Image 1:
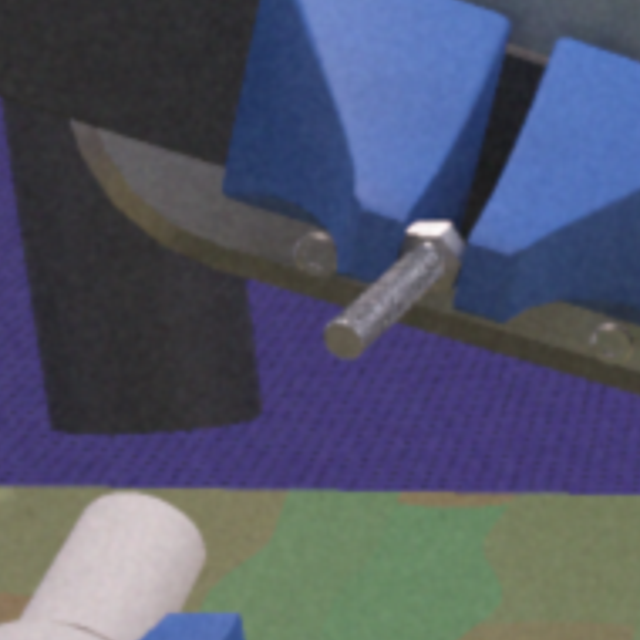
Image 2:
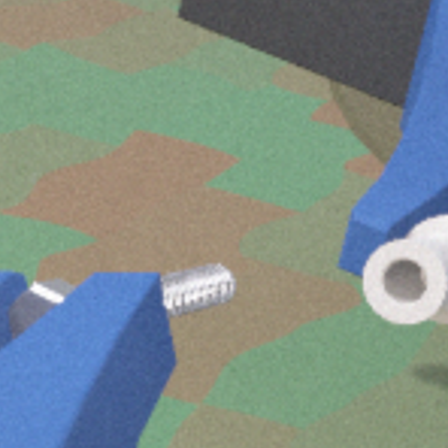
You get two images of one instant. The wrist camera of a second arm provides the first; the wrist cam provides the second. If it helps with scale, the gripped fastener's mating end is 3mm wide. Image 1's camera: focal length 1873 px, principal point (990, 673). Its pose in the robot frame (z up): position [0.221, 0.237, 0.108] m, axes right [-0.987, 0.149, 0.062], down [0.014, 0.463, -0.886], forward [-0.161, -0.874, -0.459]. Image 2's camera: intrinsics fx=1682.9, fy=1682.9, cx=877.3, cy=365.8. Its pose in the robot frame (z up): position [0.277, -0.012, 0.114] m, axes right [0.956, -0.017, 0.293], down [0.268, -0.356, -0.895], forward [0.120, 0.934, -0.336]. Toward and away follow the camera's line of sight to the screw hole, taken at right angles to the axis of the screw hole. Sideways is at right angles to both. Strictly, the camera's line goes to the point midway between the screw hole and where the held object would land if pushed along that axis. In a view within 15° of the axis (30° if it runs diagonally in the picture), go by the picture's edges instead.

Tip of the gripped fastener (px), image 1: (342, 340)
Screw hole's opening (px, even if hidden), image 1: (142, 542)
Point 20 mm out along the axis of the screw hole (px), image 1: (235, 372)
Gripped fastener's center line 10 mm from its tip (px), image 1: (397, 290)
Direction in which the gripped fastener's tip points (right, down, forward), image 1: [-0.12, 0.53, -0.84]
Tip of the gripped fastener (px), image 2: (218, 283)
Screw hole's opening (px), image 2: (404, 282)
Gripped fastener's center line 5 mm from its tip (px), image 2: (175, 294)
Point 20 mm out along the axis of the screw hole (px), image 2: (323, 303)
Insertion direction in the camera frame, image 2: [0.02, -0.13, 0.99]
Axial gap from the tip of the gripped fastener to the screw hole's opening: 2.48 cm
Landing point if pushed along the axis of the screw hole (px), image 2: (336, 260)
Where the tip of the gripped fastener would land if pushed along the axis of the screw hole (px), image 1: (245, 546)
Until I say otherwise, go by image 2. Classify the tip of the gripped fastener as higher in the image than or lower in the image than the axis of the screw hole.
Higher
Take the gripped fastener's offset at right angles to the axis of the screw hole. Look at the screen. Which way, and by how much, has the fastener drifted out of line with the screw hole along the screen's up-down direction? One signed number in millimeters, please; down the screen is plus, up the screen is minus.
-3.1 mm
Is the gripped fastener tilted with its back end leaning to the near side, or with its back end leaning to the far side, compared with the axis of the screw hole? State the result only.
Far side
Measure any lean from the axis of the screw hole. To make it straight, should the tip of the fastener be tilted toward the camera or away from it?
The tip should be tilted 11° away from the camera.
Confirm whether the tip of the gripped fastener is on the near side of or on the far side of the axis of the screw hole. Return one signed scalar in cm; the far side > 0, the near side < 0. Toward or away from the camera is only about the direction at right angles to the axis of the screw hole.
0.53
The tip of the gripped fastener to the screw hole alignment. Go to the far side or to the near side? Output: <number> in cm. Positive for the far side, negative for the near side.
-0.53
